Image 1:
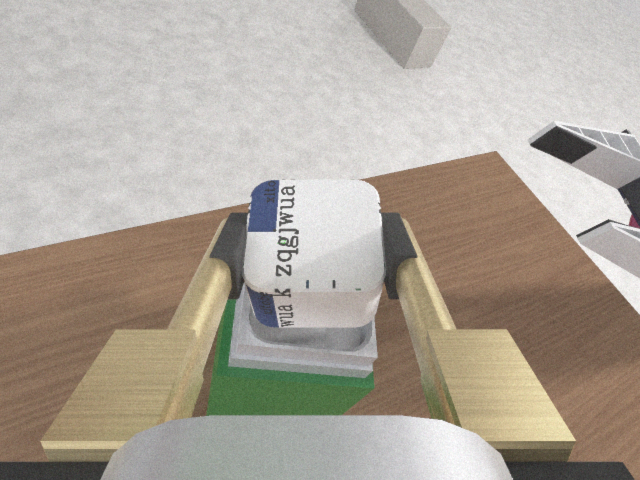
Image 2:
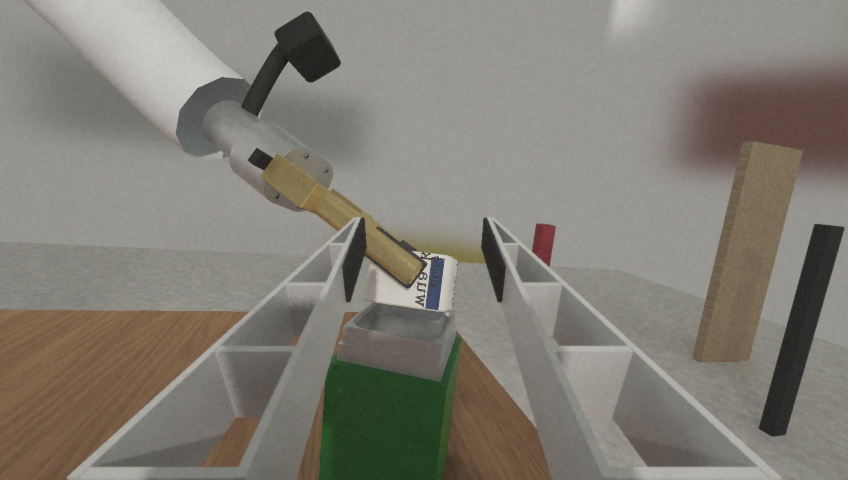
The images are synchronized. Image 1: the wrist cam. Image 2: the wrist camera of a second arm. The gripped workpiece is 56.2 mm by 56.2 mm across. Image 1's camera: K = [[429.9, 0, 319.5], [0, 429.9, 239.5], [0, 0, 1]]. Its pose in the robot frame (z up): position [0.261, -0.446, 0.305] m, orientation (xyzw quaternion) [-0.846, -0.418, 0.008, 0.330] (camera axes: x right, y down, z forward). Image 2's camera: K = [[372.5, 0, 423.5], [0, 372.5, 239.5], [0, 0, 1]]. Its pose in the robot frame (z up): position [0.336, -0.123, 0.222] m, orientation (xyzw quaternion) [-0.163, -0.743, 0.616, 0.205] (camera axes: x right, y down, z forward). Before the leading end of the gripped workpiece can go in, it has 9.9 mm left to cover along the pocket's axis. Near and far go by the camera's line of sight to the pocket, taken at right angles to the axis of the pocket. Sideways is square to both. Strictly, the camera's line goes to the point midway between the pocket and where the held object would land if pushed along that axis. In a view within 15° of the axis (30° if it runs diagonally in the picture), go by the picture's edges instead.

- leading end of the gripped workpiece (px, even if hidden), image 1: [315, 272]
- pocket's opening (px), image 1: [311, 288]
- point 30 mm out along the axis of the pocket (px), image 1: [328, 255]
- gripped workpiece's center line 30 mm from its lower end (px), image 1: [314, 237]
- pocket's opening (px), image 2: [404, 317]
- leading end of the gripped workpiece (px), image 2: [410, 304]
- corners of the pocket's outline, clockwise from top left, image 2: [350, 324], [379, 299], [450, 311], [437, 341]
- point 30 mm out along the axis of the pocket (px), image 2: [409, 276]
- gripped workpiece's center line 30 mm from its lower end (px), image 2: [416, 262]
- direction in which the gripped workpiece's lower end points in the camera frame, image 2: [-0.13, 0.99, -0.11]
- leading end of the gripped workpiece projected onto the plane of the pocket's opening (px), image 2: [409, 318]
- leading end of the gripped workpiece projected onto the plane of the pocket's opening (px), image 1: [310, 282]
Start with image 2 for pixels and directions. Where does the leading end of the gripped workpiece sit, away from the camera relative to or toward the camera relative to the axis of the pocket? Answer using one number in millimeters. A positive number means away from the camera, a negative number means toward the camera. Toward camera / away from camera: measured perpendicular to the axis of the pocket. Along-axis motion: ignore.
-0.1
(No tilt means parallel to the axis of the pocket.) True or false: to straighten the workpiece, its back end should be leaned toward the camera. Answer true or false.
true
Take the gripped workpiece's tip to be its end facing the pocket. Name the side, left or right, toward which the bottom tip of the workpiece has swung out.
left
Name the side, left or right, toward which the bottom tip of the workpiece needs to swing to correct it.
right
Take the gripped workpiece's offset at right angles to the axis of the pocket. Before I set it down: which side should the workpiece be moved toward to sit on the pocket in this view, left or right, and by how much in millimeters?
Left, 3.0 millimeters
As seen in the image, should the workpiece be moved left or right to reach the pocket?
Left
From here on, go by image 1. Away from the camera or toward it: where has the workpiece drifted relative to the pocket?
Away from it
